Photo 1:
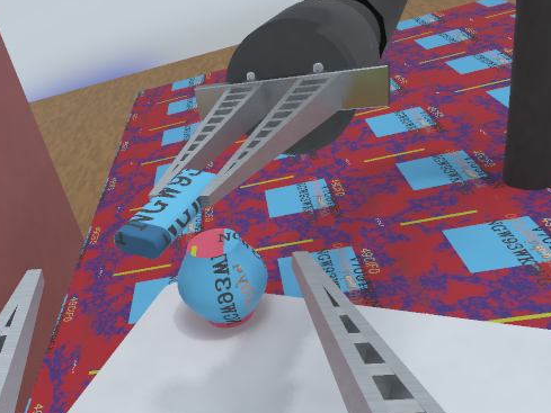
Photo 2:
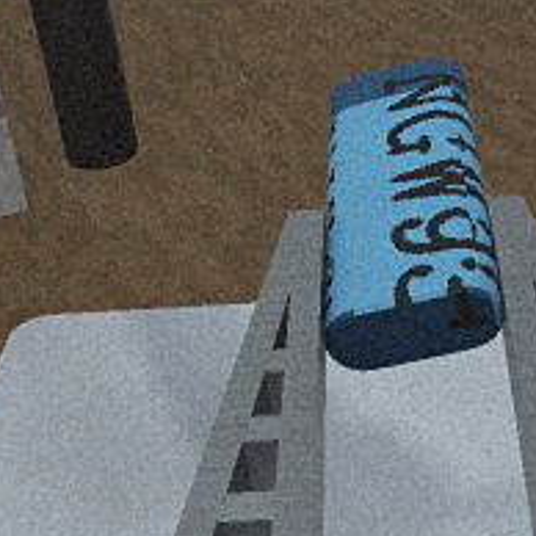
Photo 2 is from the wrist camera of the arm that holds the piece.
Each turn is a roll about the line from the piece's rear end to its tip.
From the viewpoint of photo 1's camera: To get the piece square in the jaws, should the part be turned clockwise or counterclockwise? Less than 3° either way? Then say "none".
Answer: counterclockwise
